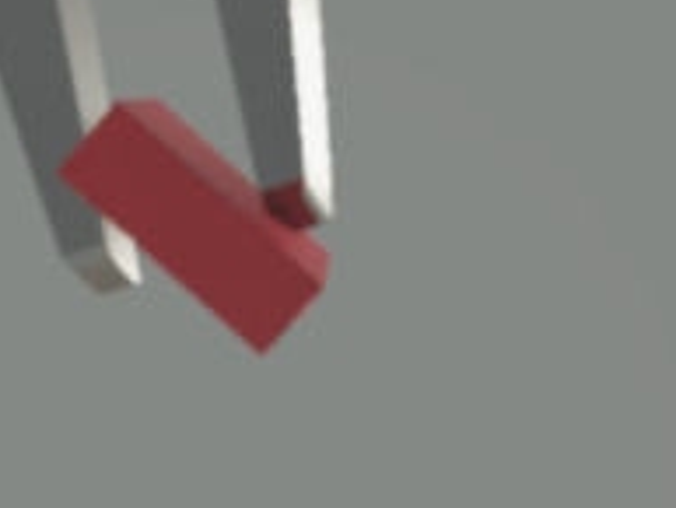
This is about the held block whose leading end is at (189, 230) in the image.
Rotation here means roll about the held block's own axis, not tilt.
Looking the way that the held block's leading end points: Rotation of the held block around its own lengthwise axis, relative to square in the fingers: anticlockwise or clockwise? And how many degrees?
30 deg clockwise

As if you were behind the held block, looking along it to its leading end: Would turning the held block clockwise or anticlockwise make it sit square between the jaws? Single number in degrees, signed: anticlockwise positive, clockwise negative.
30
